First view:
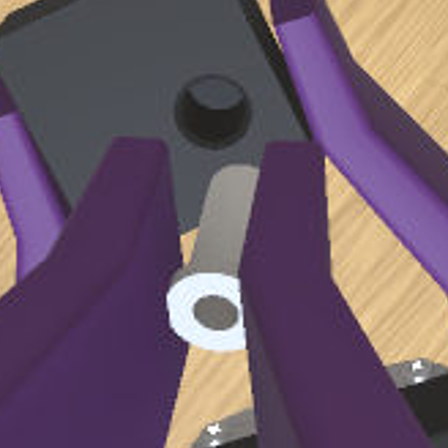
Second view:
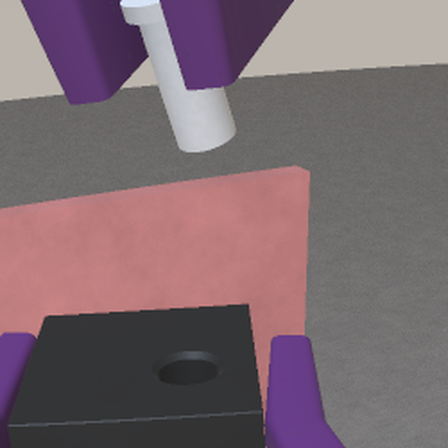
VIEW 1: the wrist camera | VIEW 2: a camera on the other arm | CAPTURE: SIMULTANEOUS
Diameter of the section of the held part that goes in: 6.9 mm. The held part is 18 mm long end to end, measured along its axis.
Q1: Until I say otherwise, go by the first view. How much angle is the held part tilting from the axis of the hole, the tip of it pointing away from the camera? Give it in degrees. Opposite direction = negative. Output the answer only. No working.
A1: -17
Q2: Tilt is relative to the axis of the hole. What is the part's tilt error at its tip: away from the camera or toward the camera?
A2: The tip is off by 17° toward the camera.
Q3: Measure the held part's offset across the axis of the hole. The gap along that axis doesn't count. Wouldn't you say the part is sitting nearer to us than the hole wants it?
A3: Yes
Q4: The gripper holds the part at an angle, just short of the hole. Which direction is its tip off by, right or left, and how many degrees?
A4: Right, 5 degrees
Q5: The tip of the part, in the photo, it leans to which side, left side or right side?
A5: right
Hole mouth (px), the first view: [213, 112]
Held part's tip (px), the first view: [243, 193]
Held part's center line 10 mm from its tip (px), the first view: [229, 255]
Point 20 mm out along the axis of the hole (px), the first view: [204, 166]
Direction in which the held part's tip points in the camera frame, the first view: [0.01, -0.48, 0.88]
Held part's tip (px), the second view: [207, 137]
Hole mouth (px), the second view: [187, 367]
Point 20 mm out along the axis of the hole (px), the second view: [175, 217]
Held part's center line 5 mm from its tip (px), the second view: [195, 98]
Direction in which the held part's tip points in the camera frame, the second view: [0.22, 0.81, 0.55]
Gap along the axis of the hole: 29.8 mm
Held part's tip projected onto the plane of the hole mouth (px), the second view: [221, 370]
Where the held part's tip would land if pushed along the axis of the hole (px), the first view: [250, 107]
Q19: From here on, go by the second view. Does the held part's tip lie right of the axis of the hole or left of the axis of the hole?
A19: Right
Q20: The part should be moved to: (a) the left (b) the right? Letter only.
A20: a
